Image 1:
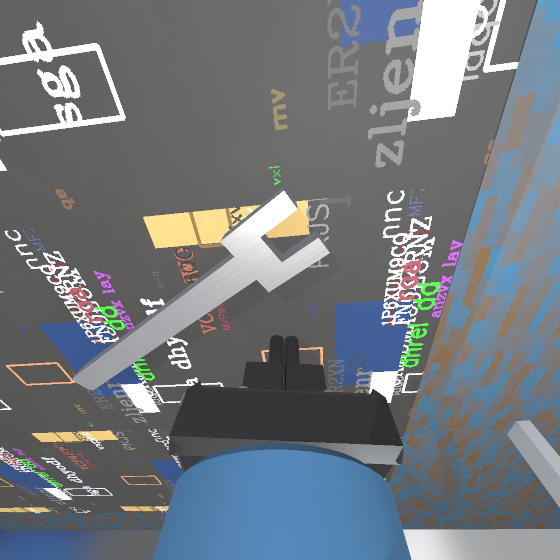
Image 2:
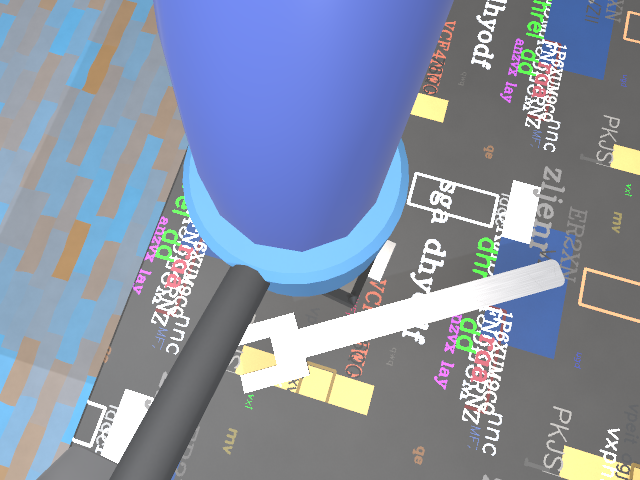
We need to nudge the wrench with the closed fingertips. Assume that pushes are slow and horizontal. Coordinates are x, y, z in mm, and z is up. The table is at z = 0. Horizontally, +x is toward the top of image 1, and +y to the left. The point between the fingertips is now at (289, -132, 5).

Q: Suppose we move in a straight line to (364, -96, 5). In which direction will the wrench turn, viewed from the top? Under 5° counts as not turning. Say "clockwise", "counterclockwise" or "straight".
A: counterclockwise

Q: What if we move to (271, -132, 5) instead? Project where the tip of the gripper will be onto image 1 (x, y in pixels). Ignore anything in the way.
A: (283, 361)

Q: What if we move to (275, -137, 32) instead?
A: (293, 396)
